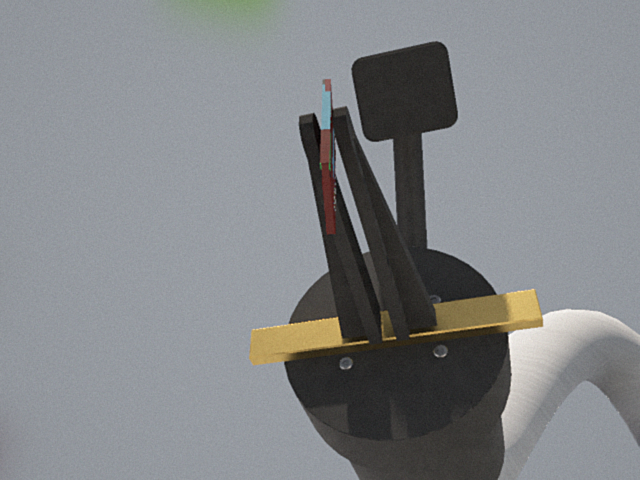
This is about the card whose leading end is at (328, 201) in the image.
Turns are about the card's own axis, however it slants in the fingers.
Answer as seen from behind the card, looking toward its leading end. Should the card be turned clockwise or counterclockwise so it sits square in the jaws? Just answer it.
clockwise
